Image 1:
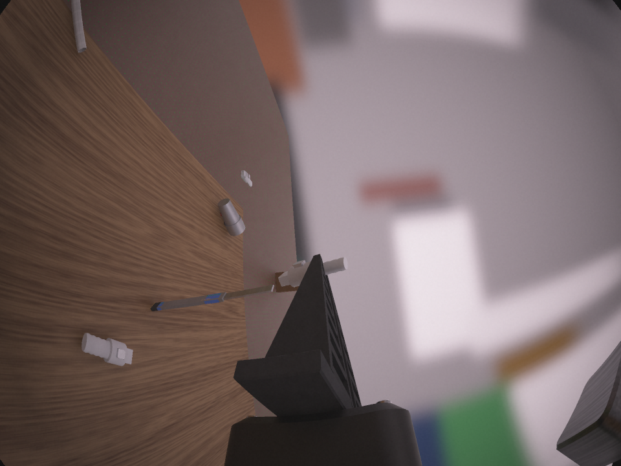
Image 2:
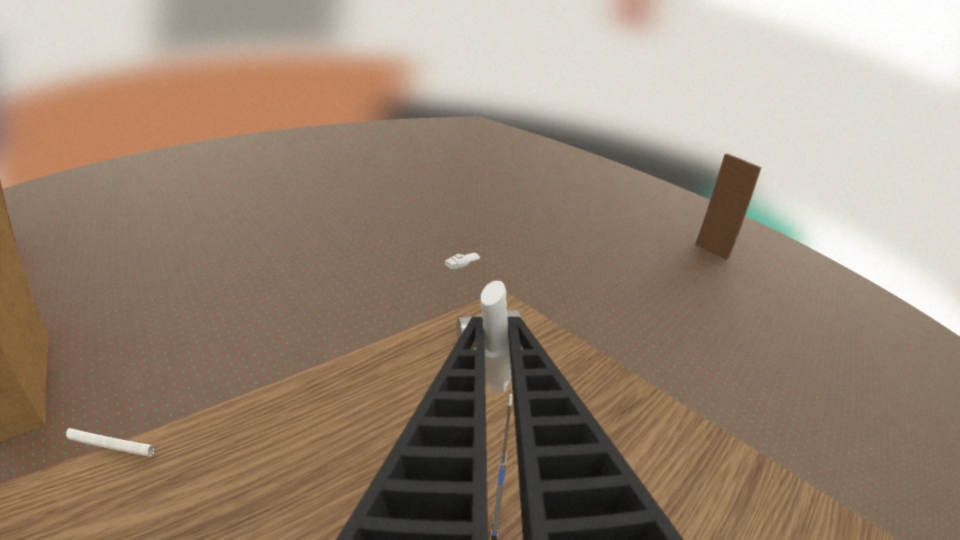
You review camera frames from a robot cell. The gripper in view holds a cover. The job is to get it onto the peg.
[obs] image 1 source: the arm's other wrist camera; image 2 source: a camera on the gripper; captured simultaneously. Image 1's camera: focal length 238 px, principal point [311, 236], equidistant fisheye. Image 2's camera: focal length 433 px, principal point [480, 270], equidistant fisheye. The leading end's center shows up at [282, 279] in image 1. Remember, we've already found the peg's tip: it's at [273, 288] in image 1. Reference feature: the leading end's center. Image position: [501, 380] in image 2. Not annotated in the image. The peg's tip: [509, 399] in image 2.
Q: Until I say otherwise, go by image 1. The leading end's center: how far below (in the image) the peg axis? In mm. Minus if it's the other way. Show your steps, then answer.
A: Leading end at [282, 279], peg at [273, 288]
Gap along the axis ≈ 8.7 mm
Pushed straight on, it lands at [271, 281]
Its miss has a component of 6.8 px toward the top of the picture
Scale that way ≈ 1.4 px/mm
Offset = 6.8 / 1.4 = 4.9 mm
Answer: -4.9
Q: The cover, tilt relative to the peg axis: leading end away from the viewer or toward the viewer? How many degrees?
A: away, 10°
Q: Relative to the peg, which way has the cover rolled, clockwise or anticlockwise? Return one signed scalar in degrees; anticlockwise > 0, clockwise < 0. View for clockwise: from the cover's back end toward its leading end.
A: -14
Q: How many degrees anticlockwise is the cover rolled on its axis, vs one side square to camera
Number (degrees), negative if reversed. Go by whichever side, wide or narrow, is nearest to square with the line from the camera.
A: 15
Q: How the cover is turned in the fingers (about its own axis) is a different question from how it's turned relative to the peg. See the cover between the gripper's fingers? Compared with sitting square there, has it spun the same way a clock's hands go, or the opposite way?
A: It has spun the same way as a clock's hands, by 19°.
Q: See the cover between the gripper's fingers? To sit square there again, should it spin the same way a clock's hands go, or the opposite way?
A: It should spin the opposite way to a clock's hands, by 19°.
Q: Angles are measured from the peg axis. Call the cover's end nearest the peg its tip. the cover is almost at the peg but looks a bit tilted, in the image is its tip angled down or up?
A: its tip is angled down.
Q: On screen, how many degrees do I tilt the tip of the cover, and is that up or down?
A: 2°, up
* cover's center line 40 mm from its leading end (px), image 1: [336, 265]
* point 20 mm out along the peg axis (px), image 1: [299, 282]
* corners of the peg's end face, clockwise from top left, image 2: [508, 393], [511, 393], [511, 405], [507, 405]
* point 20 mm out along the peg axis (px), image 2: [513, 363]
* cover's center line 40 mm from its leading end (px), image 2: [494, 306]
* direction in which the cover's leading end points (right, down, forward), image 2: [0.09, 0.81, 0.58]
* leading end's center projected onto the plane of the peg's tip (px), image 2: [499, 394]
